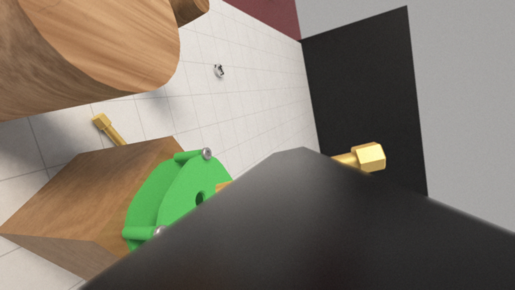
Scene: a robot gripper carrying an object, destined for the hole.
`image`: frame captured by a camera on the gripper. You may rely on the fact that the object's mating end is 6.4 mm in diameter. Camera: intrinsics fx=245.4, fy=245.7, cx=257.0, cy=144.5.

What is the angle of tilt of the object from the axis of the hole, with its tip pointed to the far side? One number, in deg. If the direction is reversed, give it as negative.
-16
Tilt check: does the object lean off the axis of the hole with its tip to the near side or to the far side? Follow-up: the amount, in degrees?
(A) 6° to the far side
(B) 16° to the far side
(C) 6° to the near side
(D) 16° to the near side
D
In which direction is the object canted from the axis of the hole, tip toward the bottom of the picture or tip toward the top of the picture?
Down
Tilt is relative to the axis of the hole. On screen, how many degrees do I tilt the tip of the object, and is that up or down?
10°, up
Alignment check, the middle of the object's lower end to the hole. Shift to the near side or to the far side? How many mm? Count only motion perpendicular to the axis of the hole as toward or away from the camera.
Far side, 8.3 mm
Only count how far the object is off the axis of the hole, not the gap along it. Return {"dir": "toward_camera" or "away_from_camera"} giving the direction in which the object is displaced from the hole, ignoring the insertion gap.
{"dir": "toward_camera"}
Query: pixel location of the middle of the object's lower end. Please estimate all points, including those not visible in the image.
(218, 192)
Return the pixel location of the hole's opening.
(201, 200)
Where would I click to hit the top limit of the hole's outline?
(202, 192)
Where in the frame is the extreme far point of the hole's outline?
(207, 199)
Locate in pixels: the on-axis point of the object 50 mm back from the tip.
(348, 162)
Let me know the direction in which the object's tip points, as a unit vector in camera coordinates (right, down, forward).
[-0.96, 0.24, 0.15]
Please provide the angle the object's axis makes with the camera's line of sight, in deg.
70°
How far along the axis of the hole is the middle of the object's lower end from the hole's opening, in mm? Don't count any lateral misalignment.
15.2 mm
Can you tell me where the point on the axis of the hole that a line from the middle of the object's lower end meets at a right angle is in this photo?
(230, 199)
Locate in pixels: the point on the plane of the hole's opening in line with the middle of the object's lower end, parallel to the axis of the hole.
(188, 193)
